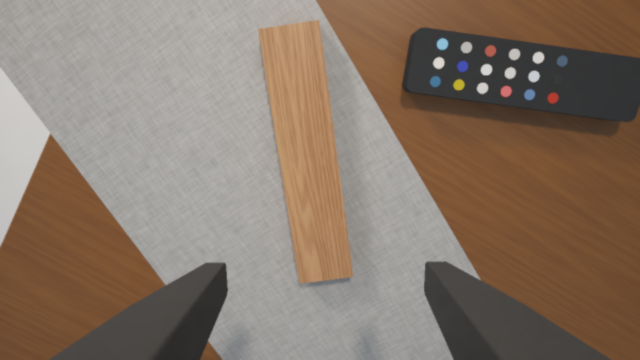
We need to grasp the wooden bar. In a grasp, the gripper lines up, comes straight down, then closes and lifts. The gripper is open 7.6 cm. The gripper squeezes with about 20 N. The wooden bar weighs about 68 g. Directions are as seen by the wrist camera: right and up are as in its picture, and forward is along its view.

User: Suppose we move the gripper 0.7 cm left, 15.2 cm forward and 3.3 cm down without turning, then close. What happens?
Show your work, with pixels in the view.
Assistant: Open fingertips: (264, 272) and (363, 271)
Their height above the table: 0.6 cm
Way in: clear.
The fingers overlap it by 0.9 cm from their tips.
Width at the pads: 4.0 cm
Once gripped, the pads press on it head-on.
Weight: about 68 g
Center of mass: (309, 159), 8.8 cm horizontally from the middle of where it's gripped
The pads can hold that.
Answer: It's held firmly, and lifts cleanly.
